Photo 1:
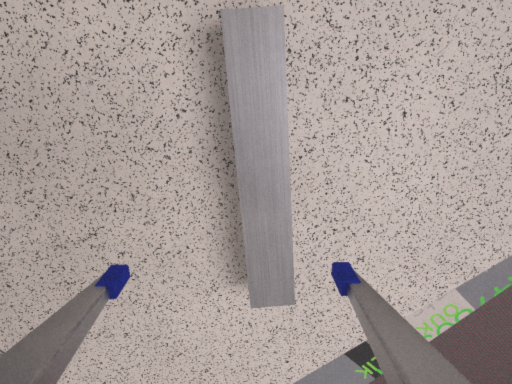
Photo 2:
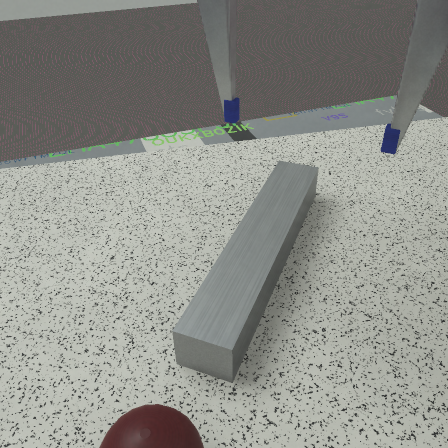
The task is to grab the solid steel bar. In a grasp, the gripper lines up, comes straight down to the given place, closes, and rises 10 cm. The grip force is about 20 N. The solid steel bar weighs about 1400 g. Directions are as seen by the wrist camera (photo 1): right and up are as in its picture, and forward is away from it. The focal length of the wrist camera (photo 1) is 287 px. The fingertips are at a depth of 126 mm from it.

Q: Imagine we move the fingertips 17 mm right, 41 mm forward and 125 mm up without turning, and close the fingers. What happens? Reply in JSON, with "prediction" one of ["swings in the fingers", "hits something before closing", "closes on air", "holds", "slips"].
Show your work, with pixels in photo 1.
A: Open fingertips: (189, 33) and (341, 35)
Their height above the table: 12 mm
Way in: clear.
The fingers overlap it by 15 mm from their tips.
Width at the pads: 33 mm
Once gripped, the pads press on it head-on.
Weight: about 1400 g
Center of mass: (263, 177), 86 mm horizontally from the middle of where it's gripped
That's more twist than the pads can resist.
Answer: {"prediction": "swings in the fingers"}

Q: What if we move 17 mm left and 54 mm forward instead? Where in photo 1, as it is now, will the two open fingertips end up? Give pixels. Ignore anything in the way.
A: (139, 247) and (281, 245)

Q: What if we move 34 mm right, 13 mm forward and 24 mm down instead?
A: (212, 313) and (393, 310)
